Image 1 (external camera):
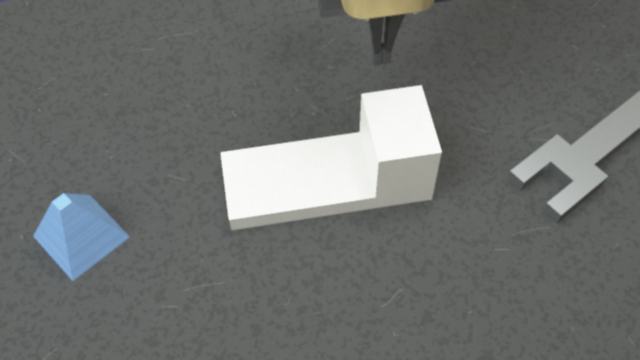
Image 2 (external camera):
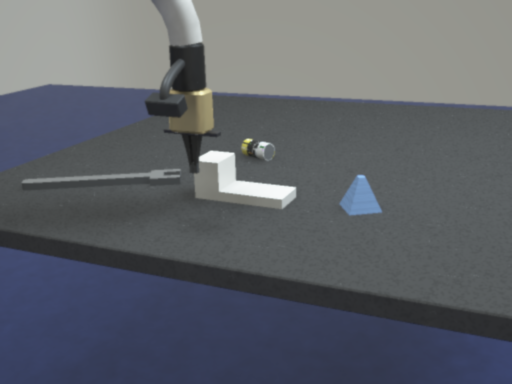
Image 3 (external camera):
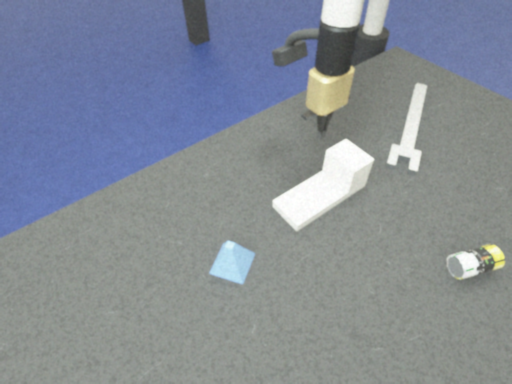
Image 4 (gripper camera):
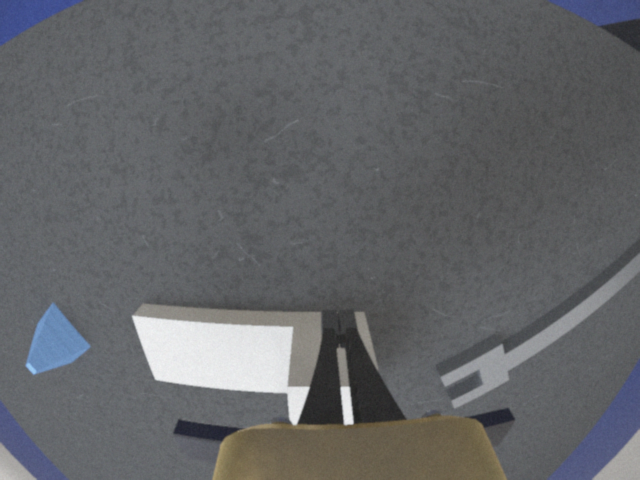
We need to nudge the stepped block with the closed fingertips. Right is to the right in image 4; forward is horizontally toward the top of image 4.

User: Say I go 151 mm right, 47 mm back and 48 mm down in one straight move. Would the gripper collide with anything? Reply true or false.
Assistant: false
